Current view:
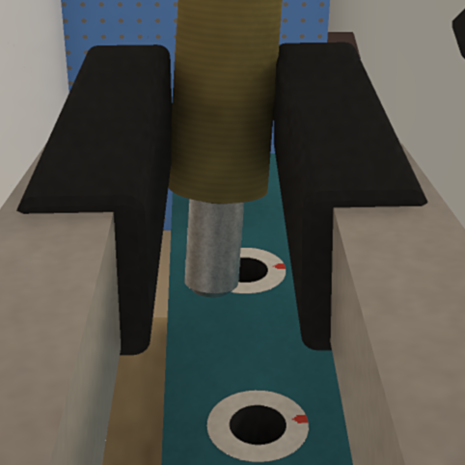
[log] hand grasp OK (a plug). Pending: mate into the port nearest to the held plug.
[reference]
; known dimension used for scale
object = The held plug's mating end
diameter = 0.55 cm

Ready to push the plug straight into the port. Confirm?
No. Swing the plug's rear end 3 degrees to the left and 12 degrees toward the viewer, pivoting on its tip. Shift the plug 4.9 mm to the right and 7.1 mm toward the viewer. Then guide it straight in.
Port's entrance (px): x=257, y=424
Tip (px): x=210, y=289
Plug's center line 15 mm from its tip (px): x=220, y=148
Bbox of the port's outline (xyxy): [229, 405, 286, 445]
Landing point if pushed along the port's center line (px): x=211, y=378
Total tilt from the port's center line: 12 degrees
